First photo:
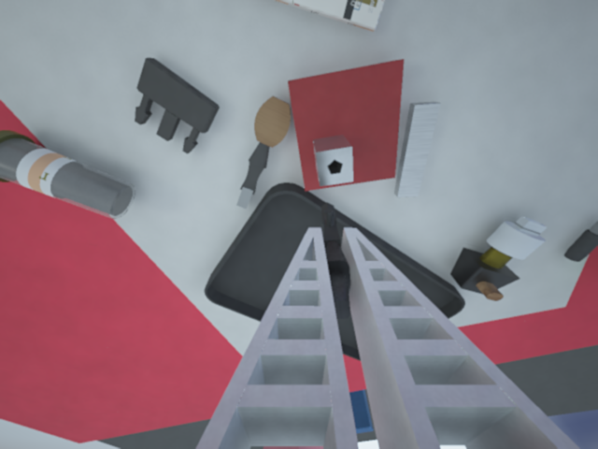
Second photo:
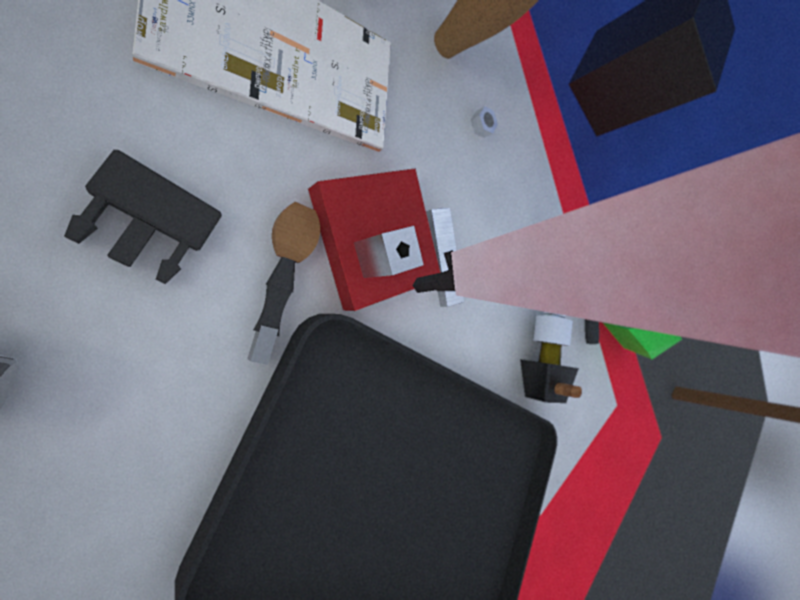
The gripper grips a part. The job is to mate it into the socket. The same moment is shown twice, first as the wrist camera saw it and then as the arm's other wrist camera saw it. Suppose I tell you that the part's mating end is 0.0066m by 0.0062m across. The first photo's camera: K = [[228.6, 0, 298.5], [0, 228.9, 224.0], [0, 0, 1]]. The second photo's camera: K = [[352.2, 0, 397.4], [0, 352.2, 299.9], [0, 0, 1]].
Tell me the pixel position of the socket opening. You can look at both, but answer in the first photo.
[335, 167]

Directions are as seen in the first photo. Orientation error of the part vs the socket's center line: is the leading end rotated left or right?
Right

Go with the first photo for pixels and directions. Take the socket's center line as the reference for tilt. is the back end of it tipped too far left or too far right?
left

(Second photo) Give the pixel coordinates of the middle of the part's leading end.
[418, 285]

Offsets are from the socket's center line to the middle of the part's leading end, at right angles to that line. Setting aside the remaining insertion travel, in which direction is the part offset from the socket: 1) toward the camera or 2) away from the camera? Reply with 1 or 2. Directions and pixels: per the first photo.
2

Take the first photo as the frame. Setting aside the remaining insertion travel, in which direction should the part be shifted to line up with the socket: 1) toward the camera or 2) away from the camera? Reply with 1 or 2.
1

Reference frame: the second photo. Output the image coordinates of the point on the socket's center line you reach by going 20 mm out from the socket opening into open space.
[431, 244]

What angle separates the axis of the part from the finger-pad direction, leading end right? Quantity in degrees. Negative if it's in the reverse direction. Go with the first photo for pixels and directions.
3.5

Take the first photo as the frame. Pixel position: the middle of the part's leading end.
[327, 207]

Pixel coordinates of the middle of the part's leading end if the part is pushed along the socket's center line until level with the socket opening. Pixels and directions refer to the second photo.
[400, 286]

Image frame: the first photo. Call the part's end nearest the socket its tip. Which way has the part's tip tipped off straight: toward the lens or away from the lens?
Away from the lens, by 5.0°.

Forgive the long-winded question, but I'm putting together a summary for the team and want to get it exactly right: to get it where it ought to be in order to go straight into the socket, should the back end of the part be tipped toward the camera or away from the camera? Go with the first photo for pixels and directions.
Away

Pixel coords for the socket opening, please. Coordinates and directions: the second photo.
[403, 250]

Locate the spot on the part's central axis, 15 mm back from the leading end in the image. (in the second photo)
[440, 281]

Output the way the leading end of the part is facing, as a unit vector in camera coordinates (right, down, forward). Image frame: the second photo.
[-0.50, 0.06, 0.87]

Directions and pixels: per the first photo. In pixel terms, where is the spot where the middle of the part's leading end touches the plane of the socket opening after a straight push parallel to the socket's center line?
[324, 195]

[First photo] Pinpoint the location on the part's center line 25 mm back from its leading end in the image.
[330, 233]

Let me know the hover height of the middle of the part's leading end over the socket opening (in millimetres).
14.0

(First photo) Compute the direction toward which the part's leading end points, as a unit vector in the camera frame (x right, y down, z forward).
[0.06, -0.49, 0.87]

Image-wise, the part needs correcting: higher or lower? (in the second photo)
Higher

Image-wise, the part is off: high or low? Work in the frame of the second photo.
Low
